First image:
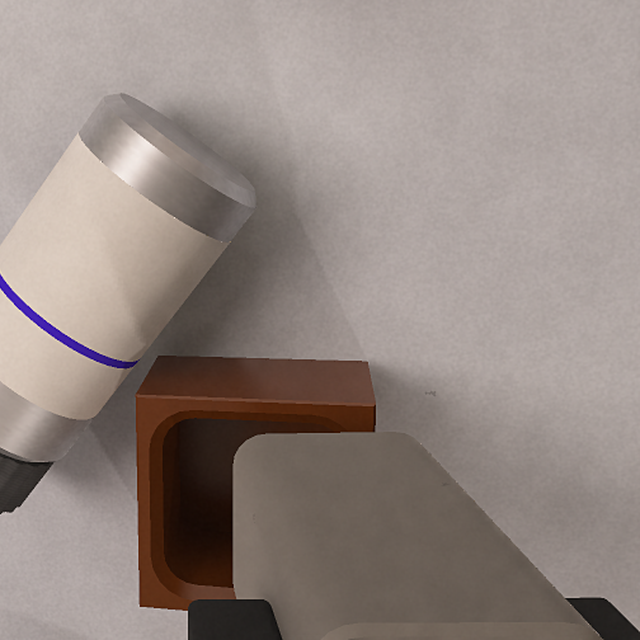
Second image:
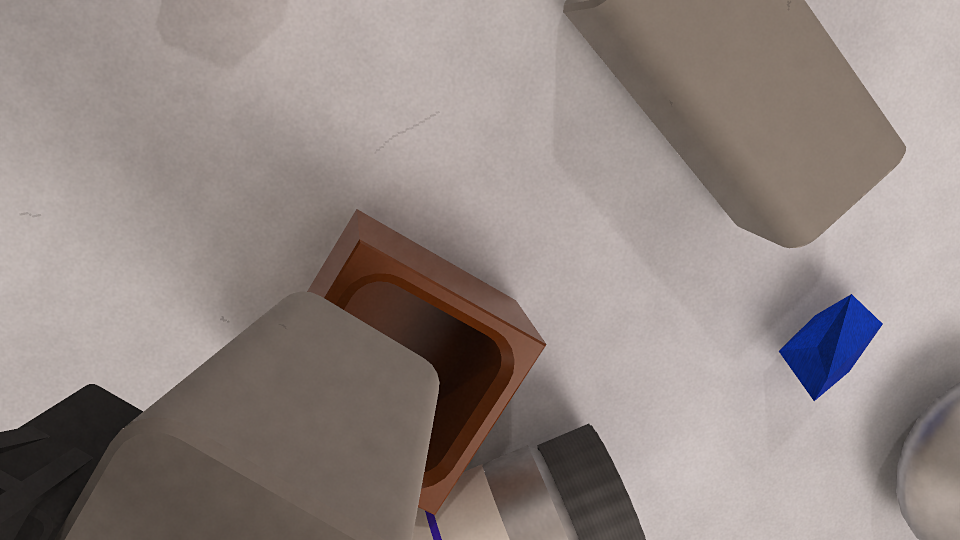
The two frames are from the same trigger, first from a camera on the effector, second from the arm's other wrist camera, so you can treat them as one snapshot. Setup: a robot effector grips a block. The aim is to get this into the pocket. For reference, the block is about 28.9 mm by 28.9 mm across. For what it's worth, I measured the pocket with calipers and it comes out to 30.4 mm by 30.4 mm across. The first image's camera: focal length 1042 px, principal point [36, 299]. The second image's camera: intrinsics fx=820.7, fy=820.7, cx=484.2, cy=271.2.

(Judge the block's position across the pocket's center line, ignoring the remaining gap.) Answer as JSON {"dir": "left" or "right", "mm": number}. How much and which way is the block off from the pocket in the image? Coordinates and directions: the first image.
{"dir": "right", "mm": 11.8}
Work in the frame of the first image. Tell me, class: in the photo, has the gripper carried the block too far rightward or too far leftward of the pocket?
It has carried it too far rightward.
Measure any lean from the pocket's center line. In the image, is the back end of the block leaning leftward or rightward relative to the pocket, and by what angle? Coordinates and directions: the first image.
Rightward, 11°
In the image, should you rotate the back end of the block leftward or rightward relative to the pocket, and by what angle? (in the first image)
Leftward, 11°
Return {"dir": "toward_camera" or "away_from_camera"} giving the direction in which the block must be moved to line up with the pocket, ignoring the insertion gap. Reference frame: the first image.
{"dir": "away_from_camera"}
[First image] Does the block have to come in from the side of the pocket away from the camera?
No
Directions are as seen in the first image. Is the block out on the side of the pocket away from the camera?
No
